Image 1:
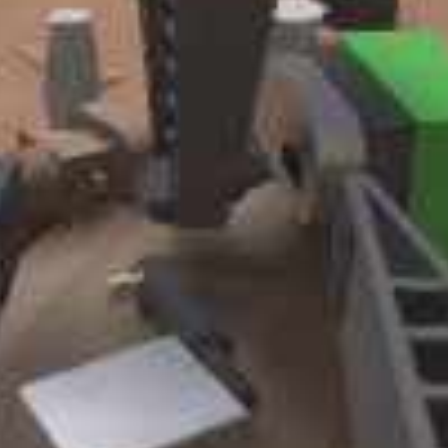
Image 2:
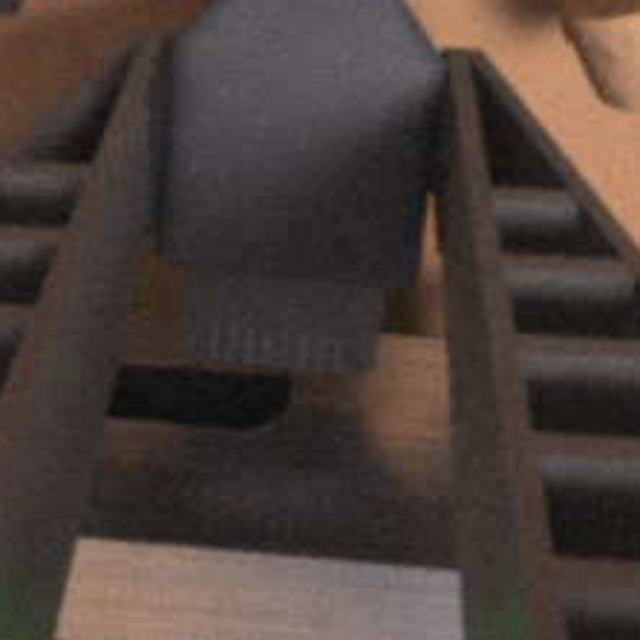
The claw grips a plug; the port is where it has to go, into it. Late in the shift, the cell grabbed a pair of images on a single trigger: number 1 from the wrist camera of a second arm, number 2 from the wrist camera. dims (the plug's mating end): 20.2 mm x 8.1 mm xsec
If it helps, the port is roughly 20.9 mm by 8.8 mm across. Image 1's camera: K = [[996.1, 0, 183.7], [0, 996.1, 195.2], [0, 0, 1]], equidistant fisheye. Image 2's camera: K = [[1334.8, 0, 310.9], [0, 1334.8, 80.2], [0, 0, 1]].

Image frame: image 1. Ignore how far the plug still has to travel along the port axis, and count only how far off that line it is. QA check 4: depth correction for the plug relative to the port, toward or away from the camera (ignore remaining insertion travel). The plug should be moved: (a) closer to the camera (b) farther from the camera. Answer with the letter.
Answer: a
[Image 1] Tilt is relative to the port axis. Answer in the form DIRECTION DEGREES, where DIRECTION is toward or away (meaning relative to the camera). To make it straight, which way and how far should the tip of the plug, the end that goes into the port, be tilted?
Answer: away 13
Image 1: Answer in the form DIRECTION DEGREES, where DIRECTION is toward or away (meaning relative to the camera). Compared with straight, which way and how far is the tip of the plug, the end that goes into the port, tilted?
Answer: toward 13
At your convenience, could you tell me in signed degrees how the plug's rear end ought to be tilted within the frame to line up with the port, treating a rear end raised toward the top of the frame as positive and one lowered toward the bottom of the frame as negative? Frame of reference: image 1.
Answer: +17°
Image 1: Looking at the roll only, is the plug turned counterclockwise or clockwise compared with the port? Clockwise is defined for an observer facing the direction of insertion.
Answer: counterclockwise
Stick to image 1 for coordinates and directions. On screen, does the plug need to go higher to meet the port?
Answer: No
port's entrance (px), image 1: (292, 164)
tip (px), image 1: (264, 152)
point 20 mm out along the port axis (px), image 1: (223, 169)
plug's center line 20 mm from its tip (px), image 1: (200, 178)
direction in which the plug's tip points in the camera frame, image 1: [0.93, -0.37, -0.06]
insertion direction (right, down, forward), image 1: [0.98, -0.08, 0.17]
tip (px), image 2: (275, 357)
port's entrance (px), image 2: (188, 396)
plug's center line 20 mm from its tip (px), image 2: (297, 163)
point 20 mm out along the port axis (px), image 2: (187, 235)
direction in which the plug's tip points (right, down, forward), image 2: [-0.11, 0.99, 0.11]
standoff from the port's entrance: 6 mm
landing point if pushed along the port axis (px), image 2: (274, 401)
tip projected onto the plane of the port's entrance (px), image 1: (283, 151)
